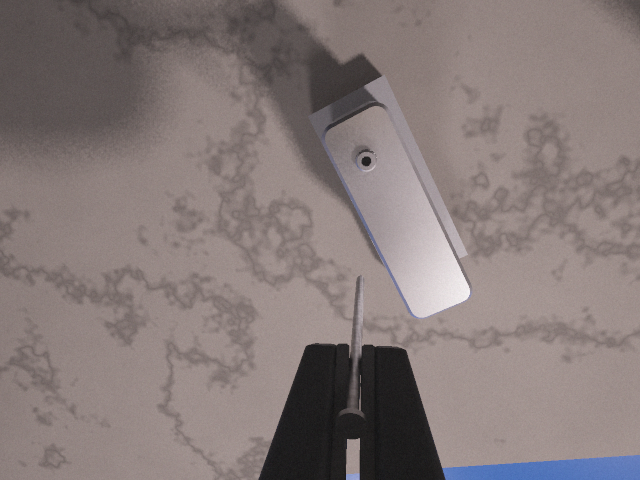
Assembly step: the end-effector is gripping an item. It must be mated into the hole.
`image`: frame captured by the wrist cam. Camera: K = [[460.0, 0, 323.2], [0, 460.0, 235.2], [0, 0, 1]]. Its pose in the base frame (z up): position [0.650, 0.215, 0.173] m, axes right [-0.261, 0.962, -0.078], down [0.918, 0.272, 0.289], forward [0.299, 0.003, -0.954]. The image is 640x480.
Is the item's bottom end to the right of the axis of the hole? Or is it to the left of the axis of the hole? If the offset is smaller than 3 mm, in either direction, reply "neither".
neither
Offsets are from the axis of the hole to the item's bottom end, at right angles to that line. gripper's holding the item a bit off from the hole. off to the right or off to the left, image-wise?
to the left
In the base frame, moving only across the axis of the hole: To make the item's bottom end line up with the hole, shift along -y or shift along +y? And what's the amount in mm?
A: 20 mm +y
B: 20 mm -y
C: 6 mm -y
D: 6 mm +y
C
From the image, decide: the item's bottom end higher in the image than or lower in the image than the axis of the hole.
Lower
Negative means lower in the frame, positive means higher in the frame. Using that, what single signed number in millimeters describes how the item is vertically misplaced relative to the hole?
-25 mm
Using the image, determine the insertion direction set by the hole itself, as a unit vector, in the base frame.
[0.00, 0.00, -1.00]
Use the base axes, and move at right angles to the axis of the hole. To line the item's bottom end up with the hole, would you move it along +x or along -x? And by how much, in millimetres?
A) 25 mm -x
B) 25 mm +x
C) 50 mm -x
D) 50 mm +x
A
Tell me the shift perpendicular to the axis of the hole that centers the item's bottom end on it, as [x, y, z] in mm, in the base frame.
[-24.6, -5.9, 0.0]
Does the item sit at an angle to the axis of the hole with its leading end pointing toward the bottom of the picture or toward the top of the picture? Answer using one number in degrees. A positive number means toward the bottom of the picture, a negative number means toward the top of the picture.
-1
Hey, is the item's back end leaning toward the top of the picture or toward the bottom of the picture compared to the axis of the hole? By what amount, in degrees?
1 deg down
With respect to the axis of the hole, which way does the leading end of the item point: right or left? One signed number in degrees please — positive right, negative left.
1
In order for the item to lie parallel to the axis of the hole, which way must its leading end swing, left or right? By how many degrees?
1 deg left
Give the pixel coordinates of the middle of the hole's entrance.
[366, 161]
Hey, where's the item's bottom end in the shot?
[360, 275]
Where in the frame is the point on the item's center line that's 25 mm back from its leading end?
[357, 326]
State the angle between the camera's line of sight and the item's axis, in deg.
23
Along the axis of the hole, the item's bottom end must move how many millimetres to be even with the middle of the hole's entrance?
Hard to tell from nearly end-on: about 5 to 18 mm. A look from the side would settle it.
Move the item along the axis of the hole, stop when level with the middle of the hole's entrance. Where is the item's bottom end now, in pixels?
[360, 257]
